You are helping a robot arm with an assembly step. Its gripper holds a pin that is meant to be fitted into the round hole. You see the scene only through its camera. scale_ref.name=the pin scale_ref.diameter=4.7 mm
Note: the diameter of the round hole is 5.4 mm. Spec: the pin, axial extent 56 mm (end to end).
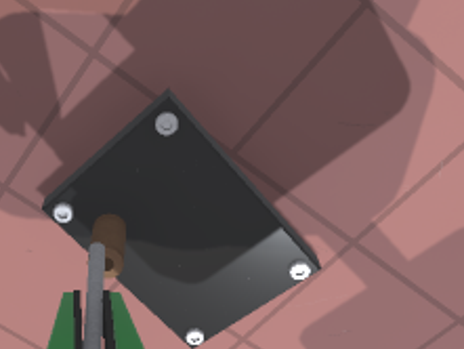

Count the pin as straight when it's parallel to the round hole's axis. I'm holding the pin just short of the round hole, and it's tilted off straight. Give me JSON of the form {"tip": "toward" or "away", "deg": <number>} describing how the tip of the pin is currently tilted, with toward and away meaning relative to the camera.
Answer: {"tip": "toward", "deg": 2}
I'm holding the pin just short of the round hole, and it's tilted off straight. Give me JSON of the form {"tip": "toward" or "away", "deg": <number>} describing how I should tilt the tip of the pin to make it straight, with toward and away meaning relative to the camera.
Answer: {"tip": "away", "deg": 2}
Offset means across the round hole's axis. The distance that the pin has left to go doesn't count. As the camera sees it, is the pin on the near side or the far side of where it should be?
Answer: the near side
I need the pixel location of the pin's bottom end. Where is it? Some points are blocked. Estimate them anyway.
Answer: [97, 248]
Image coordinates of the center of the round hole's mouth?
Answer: [105, 264]
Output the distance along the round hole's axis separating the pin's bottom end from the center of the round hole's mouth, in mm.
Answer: 4.0 mm
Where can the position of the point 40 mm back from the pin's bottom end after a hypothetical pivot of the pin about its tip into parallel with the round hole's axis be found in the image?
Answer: [85, 329]
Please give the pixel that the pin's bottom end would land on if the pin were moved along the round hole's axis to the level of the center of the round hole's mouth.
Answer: [98, 241]
